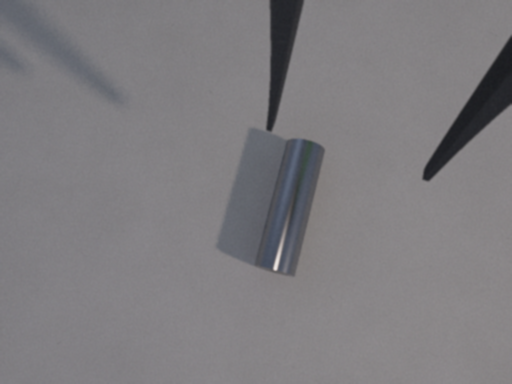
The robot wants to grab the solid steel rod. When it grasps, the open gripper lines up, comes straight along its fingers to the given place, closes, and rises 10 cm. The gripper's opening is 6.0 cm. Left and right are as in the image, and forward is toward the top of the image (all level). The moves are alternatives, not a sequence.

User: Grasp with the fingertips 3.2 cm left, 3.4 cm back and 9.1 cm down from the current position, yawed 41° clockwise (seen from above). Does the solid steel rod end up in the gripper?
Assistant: No.

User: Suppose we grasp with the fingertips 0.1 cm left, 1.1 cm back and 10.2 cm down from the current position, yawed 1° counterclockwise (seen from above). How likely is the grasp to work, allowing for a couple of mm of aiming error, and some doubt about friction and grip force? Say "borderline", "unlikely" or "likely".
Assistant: likely

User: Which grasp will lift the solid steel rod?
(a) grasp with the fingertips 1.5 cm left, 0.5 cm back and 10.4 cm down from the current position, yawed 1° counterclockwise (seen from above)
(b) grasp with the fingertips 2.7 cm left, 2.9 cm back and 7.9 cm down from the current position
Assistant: (a)

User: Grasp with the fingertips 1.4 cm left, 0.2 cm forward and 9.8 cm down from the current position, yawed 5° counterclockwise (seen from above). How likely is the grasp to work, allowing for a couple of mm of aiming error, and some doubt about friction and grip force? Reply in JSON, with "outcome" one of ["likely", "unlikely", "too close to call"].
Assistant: {"outcome": "likely"}
